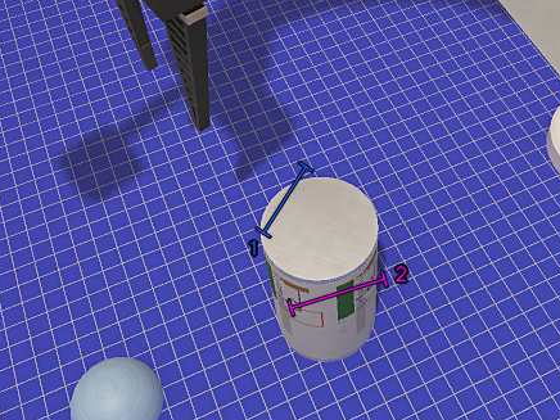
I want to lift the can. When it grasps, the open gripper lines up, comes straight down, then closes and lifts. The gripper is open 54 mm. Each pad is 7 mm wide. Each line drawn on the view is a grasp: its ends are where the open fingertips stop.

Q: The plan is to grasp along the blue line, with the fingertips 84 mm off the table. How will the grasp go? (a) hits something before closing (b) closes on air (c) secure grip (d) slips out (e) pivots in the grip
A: b
